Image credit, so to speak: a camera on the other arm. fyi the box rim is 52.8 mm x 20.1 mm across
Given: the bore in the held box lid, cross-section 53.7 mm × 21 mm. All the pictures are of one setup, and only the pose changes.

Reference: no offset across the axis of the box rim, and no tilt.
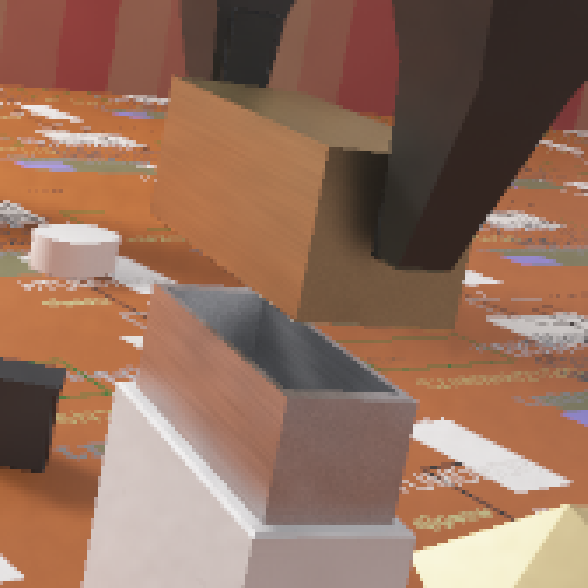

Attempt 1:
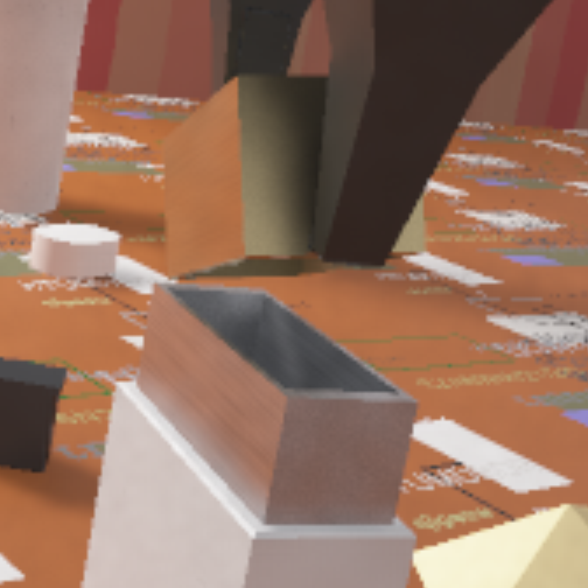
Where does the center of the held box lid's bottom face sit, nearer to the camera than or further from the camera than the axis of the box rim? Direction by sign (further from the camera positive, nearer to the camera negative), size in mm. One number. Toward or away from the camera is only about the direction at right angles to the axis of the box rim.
-4.6

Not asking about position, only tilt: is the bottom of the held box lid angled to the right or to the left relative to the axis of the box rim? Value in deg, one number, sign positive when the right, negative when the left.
13.1

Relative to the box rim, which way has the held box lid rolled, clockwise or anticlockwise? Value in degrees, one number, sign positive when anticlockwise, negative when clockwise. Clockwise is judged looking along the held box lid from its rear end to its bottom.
-11.5

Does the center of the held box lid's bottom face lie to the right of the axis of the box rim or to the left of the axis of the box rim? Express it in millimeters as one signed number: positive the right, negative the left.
-0.8

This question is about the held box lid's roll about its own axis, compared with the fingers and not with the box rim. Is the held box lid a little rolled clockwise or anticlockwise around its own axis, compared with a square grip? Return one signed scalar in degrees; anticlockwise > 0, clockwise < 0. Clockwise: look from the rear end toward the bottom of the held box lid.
1.4
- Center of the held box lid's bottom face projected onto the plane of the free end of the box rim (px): [267, 343]

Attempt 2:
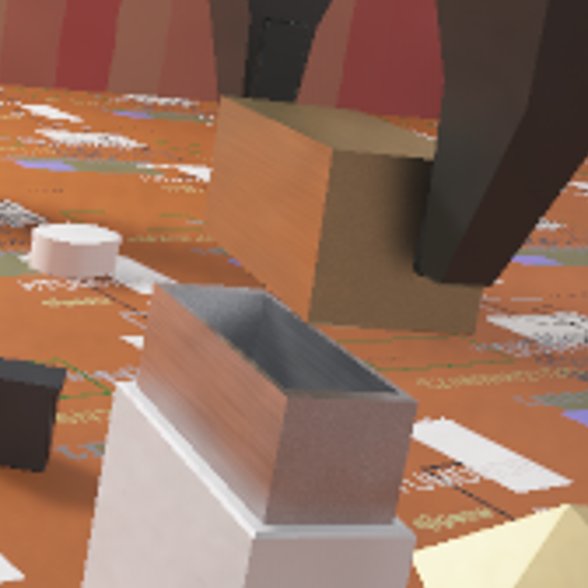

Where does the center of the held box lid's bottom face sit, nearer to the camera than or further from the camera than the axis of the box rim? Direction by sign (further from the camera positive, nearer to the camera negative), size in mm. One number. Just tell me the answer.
2.5

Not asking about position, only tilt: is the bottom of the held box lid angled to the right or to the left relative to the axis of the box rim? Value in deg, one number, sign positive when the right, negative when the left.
2.3

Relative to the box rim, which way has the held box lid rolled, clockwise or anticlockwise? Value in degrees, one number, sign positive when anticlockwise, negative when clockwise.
-8.0

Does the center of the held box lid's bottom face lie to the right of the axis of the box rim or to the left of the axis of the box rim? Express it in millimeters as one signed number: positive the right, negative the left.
5.7

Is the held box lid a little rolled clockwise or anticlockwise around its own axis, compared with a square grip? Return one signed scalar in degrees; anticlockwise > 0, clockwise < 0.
-7.9
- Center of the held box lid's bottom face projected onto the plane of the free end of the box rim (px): [311, 339]

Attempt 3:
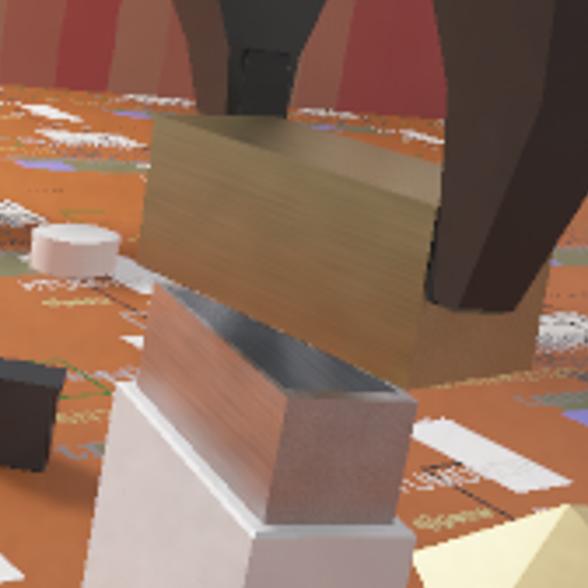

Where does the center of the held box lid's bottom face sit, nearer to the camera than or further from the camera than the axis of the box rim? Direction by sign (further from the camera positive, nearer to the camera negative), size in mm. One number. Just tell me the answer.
-11.7

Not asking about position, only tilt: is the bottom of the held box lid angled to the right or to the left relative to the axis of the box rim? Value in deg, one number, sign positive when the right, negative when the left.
2.0

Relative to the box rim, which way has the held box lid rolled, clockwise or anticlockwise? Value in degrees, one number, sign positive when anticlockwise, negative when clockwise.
16.6

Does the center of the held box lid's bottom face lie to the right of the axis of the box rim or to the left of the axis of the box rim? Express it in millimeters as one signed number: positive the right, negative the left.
6.0

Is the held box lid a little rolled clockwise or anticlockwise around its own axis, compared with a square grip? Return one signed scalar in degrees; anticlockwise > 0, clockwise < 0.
16.5
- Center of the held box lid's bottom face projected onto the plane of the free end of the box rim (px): [310, 365]

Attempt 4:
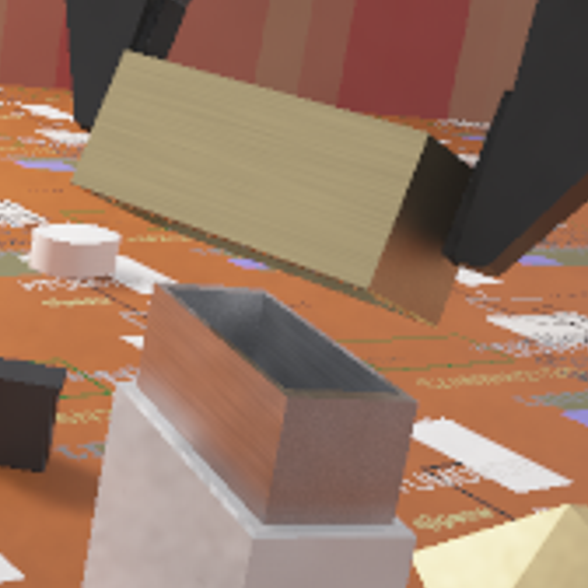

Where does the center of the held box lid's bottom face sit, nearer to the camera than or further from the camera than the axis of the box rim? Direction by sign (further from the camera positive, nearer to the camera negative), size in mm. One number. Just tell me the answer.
5.1

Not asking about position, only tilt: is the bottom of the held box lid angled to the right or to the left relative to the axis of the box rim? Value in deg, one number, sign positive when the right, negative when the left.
-11.4

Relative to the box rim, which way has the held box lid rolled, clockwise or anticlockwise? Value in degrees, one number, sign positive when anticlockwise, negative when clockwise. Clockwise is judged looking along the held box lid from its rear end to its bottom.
29.4

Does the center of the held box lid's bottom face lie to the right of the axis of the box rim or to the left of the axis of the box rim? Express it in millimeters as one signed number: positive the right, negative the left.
-6.3

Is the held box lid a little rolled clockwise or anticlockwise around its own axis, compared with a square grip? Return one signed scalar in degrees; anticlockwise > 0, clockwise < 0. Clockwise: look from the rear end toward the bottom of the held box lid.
-9.3
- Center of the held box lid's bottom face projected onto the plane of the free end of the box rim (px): [235, 319]

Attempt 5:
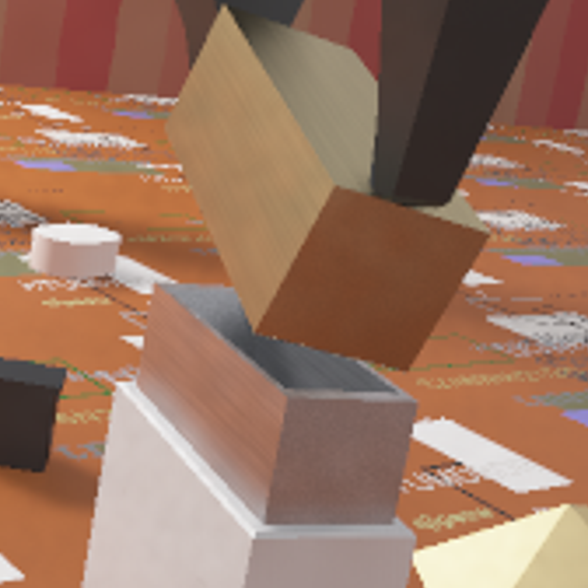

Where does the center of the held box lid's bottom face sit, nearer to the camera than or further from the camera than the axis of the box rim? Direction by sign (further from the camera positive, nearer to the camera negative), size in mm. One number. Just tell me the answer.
-1.1

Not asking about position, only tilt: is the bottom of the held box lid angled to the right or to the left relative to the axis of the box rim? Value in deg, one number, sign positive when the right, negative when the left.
-16.4

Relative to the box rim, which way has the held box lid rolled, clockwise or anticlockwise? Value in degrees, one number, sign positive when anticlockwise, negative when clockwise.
-2.9

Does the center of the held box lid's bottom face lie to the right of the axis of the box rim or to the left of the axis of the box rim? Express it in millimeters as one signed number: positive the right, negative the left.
-2.6

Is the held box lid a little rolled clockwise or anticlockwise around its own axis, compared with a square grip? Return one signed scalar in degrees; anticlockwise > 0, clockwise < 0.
5.0
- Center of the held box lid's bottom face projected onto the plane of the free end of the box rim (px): [256, 334]

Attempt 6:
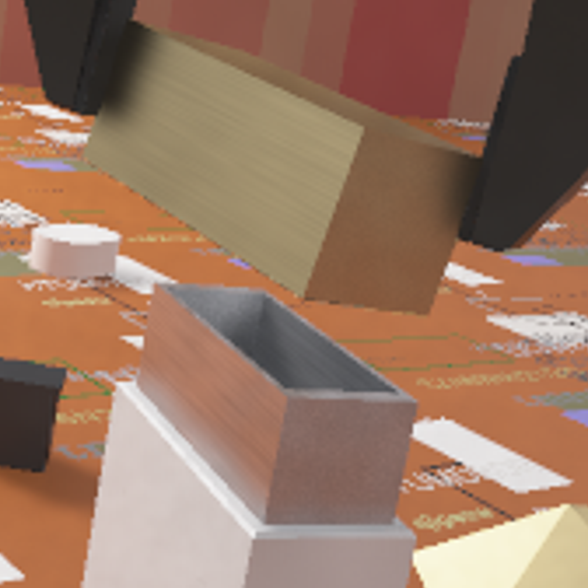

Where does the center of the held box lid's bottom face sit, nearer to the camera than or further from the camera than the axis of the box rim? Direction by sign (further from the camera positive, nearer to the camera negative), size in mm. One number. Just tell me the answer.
-3.2

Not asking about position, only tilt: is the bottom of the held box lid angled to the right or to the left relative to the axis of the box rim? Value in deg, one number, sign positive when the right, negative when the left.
-9.0

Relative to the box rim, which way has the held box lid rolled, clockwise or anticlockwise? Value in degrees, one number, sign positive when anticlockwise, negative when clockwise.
14.4

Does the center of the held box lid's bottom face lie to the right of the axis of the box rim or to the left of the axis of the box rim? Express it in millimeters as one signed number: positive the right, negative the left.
-7.3

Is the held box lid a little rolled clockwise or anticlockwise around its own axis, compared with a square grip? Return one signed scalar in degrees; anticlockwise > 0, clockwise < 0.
-27.2
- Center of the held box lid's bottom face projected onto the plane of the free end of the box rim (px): [224, 332]

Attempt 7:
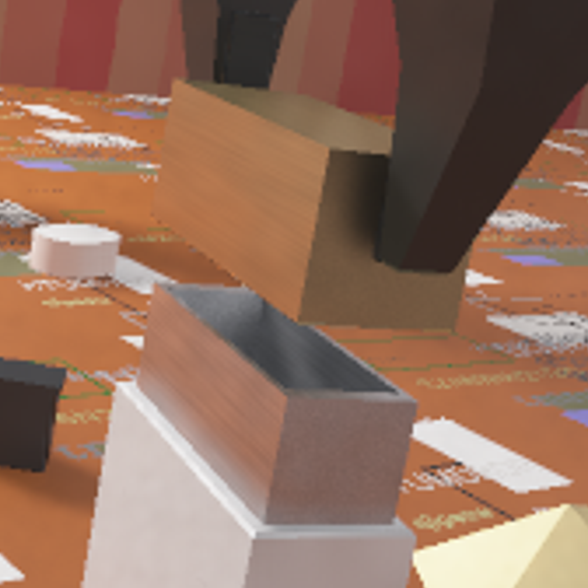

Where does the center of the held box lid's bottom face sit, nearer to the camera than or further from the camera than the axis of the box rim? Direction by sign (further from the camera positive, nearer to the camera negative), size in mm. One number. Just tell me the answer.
0.1

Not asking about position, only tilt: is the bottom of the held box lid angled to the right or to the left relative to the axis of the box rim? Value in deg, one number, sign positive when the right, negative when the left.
0.1

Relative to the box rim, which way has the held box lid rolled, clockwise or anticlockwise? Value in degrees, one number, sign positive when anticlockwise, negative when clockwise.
0.0

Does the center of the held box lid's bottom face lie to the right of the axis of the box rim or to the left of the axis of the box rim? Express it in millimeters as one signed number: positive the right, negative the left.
0.2

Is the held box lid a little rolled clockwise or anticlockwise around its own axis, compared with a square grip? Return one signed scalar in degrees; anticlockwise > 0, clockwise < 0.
0.0
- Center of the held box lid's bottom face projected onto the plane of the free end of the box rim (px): [274, 336]
